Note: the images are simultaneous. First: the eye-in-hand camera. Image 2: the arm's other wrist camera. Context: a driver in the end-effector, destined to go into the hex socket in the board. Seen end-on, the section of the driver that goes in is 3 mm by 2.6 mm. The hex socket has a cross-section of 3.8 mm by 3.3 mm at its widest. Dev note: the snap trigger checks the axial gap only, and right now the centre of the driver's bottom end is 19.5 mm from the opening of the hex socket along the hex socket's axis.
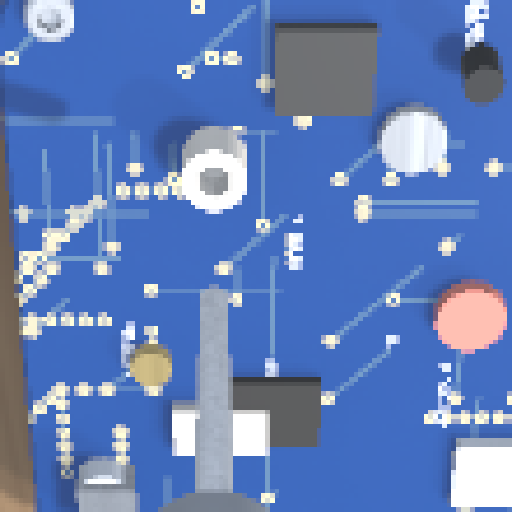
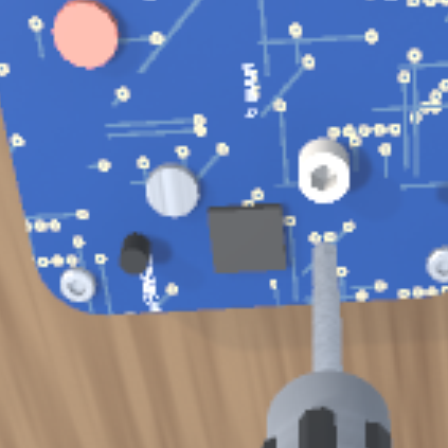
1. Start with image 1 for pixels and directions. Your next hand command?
It's lined up and straight, so guide it straight in.
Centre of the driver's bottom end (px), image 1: (214, 297)
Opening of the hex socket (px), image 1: (214, 181)
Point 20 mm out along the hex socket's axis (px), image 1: (214, 300)
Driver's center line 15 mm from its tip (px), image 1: (214, 397)
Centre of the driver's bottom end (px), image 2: (325, 251)
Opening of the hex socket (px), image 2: (323, 178)
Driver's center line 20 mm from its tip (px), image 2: (327, 342)
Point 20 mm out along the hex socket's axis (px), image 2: (325, 253)
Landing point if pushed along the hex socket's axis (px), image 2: (324, 178)
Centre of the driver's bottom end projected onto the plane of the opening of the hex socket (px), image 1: (213, 181)
